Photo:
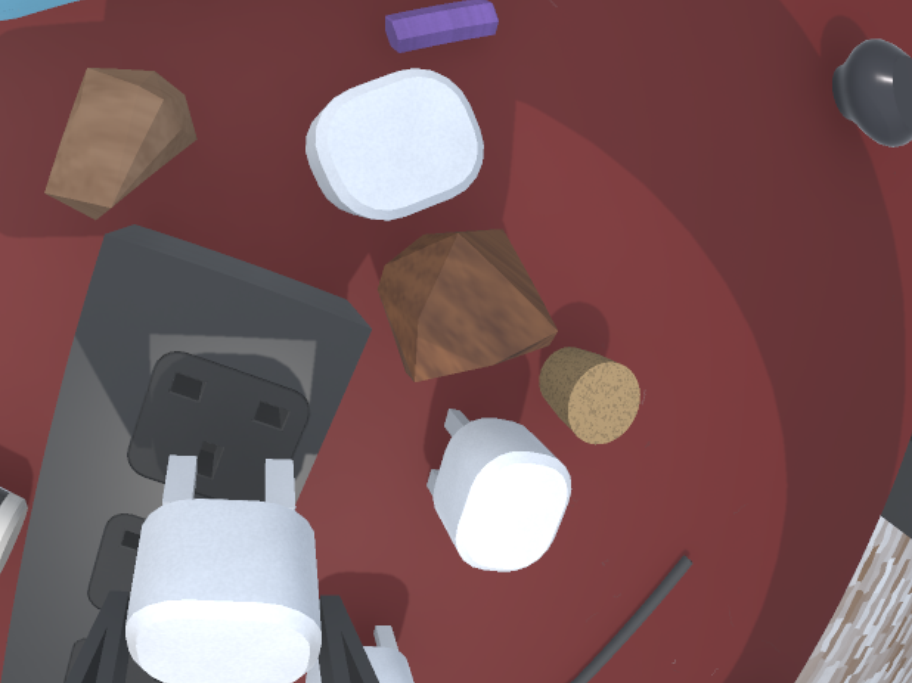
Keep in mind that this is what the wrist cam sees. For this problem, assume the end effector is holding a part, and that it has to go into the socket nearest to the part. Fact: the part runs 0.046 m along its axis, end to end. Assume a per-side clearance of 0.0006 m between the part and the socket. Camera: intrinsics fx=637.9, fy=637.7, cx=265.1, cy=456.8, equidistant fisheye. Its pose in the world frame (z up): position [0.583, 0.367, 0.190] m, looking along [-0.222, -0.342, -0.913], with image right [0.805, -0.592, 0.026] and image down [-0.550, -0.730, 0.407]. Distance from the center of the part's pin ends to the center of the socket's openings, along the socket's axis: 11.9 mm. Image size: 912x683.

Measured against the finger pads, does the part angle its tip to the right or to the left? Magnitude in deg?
right, 1°
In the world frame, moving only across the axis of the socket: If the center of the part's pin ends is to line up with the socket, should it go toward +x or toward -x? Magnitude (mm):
+x, 3.1 mm
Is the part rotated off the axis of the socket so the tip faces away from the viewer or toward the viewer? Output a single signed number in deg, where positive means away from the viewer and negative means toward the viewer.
-18
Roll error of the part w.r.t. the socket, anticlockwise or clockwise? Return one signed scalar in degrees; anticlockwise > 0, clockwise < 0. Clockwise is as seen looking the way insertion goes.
+18
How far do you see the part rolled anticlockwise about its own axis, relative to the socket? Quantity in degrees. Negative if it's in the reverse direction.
+18
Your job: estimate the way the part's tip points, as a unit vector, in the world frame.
[0.20, 0.23, -0.95]
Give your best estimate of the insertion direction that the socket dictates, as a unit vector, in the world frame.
[0.00, 0.00, -1.00]
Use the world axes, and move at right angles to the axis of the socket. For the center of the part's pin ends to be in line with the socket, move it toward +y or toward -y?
+y
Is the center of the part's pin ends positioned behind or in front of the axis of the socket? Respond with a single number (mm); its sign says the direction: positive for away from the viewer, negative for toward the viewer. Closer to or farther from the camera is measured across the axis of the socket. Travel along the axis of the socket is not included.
+9.5
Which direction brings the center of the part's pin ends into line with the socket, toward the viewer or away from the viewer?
toward
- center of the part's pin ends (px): [230, 491]
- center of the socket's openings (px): [217, 435]
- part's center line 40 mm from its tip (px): [223, 632]
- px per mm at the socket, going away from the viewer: 3.7
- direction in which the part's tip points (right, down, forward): [0.00, -0.67, 0.75]
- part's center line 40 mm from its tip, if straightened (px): [225, 589]
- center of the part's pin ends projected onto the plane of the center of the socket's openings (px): [231, 470]
